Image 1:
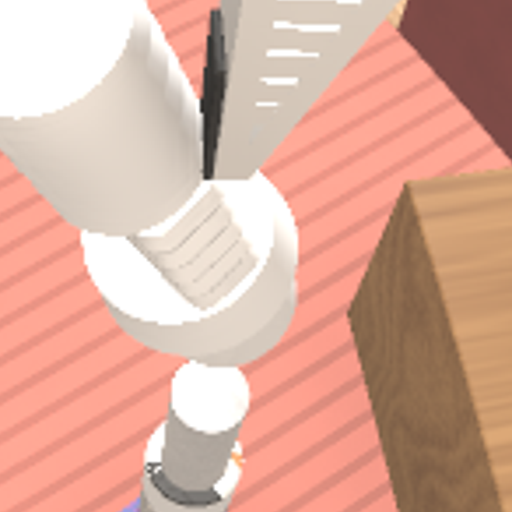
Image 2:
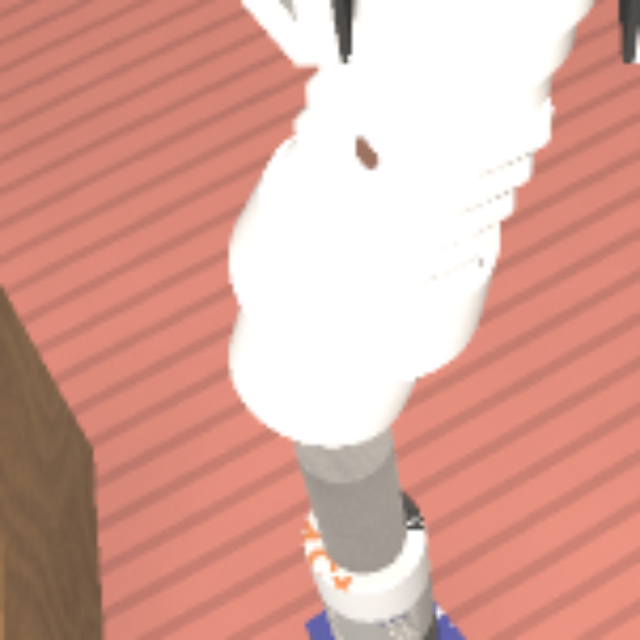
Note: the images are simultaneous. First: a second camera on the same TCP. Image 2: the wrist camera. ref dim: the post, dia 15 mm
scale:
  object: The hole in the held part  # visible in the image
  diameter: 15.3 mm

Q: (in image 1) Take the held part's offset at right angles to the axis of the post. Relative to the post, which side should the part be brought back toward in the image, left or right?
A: Right

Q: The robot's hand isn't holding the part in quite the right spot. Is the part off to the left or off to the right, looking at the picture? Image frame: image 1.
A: It's off to the left.

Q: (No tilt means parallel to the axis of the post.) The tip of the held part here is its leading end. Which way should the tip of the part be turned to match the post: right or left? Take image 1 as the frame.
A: Left

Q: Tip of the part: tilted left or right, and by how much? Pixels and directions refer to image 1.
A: Right by 16°

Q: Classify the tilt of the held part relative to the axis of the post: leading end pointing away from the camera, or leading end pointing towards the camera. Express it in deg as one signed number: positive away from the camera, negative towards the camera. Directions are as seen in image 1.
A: +11

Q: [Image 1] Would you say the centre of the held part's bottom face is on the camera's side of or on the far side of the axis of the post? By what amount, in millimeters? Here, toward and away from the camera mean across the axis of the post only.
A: 5 mm to the far side

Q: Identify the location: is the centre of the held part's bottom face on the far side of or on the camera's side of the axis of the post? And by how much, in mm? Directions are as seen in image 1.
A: 5 mm to the far side

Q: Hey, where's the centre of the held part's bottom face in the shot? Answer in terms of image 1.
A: (225, 297)

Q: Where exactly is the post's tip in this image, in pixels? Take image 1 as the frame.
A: (210, 394)

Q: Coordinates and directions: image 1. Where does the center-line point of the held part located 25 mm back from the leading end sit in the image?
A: (189, 245)

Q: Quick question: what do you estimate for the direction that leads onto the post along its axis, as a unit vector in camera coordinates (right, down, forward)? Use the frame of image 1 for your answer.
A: [-0.01, 0.40, 0.92]

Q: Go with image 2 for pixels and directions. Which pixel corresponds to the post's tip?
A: (342, 437)

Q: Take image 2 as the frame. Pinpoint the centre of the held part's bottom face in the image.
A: (319, 366)

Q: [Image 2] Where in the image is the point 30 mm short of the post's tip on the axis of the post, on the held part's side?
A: (322, 343)

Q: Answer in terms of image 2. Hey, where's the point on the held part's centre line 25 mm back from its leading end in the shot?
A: (365, 251)

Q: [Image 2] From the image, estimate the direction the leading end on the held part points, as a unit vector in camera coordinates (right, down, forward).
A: [-0.32, 0.60, 0.74]

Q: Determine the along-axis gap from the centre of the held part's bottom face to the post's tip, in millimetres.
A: 33

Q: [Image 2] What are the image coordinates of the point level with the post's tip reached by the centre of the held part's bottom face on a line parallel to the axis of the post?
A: (342, 467)

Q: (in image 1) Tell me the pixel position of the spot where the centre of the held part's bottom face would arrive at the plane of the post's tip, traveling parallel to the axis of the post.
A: (208, 370)
